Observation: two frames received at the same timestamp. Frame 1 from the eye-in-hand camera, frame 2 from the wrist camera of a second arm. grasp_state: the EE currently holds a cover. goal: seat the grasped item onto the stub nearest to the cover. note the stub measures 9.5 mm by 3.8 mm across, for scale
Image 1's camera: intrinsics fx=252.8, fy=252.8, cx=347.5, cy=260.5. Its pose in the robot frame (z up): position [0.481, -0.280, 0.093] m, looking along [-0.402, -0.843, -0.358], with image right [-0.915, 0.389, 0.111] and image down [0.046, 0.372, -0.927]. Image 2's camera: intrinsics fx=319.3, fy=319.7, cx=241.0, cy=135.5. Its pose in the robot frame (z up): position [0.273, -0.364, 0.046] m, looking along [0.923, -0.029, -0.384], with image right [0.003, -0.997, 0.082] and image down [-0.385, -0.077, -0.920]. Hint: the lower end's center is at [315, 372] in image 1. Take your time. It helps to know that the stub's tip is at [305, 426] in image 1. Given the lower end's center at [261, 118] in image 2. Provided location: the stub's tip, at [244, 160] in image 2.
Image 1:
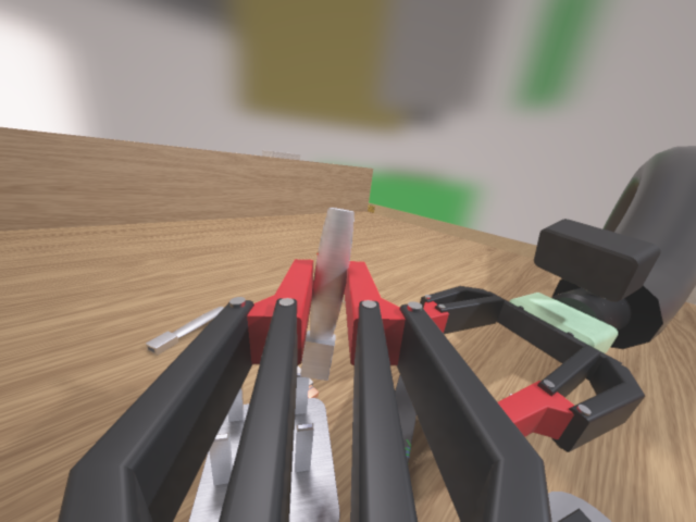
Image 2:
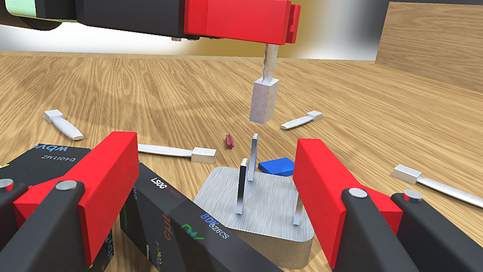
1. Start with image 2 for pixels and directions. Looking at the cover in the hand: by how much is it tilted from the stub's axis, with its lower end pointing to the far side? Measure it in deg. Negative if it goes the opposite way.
4

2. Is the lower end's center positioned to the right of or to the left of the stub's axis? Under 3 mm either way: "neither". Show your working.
Lower end at [261, 118], stub at [244, 160]
Gap along the axis ≈ 30.6 mm
Pushed straight on, it lands at [255, 165]
Its miss has a component of 11.5 px right
Scale that way ≈ 1.62 px/mm
Offset = 11.5 / 1.62 = 7.1 mm
Final answer: right

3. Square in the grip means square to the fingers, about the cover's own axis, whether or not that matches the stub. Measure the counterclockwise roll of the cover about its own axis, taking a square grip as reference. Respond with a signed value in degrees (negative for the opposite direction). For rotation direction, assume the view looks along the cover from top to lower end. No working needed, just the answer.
-4

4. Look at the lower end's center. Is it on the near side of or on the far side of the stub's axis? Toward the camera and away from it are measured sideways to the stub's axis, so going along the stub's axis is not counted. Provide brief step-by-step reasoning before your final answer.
Image 2: lower end at [261, 118], stub at [244, 160]
Image 1: lower end at [315, 372], stub at [305, 426]
Let g be the gap along the axis, d the offset away from image 2's camera, and s the offset to the right in image 2
s ≈ 7.1 mm
In image 2 it looks 24.9 mm out along the axis: 0.89 g + 0.45 d - 0.01 s = 24.9
In image 1 it looks 3.2 mm across the axis (right is positive): -0.97 d - 0.24 s = 3.2
Solving: g = 30.6 mm, d = -5.1 mm
Final answer: near side

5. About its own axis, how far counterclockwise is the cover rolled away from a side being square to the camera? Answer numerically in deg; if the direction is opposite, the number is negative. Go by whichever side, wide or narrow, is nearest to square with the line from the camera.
-19

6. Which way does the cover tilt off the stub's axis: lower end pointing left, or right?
left

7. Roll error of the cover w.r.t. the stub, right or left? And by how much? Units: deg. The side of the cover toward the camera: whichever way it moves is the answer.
13° left

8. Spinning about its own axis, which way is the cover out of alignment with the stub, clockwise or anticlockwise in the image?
It's out clockwise.
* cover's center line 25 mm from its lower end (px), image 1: [321, 333]
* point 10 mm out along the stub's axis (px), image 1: [306, 413]
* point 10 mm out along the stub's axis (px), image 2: [246, 146]
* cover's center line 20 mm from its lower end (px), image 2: [266, 85]
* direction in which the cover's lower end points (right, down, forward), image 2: [-0.11, 0.89, 0.45]
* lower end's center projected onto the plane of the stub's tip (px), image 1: [311, 412]

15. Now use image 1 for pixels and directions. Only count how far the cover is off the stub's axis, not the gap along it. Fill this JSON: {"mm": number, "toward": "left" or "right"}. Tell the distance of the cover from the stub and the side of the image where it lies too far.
{"mm": 3.1, "toward": "right"}

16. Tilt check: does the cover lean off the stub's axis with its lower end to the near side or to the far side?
near side

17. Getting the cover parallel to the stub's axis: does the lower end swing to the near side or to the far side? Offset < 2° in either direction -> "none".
far side
